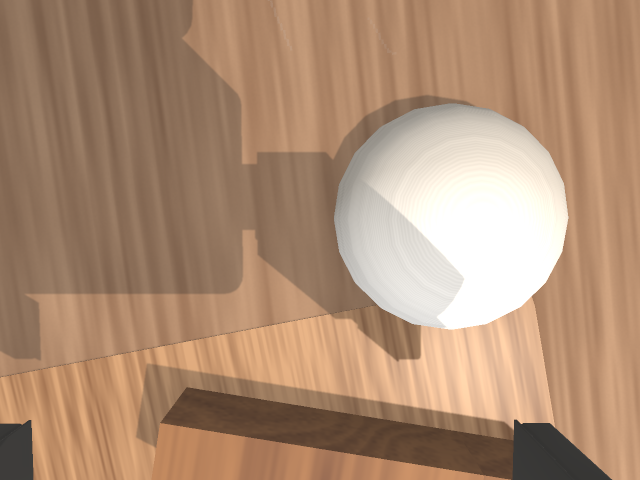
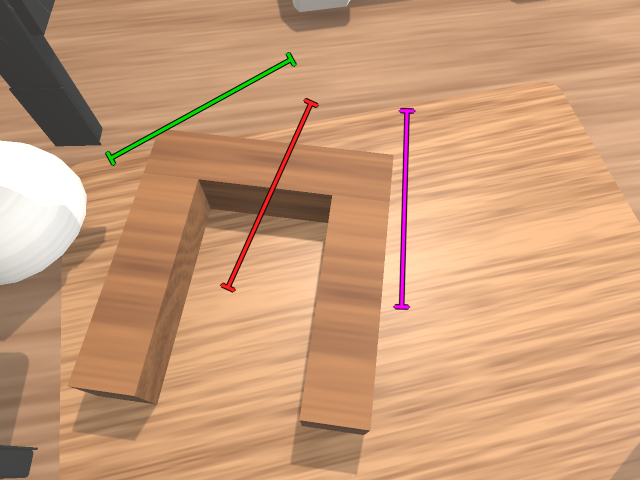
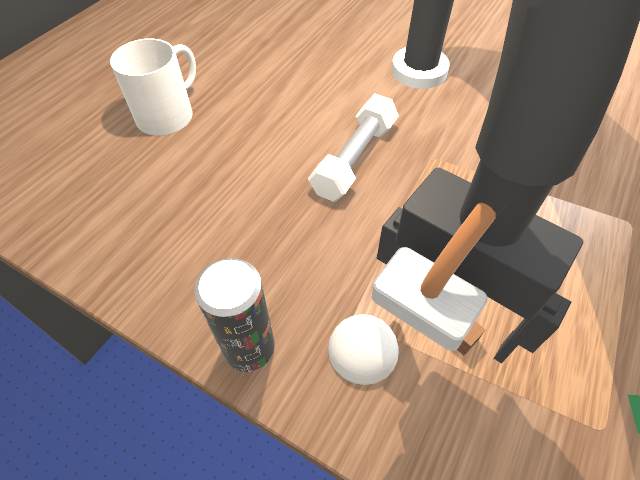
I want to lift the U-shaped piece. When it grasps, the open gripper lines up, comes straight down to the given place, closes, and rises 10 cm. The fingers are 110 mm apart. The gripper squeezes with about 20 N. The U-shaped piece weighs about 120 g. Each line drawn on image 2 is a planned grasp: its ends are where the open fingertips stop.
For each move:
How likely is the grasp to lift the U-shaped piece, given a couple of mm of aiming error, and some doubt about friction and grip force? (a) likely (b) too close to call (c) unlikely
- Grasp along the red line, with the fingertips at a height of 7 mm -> a
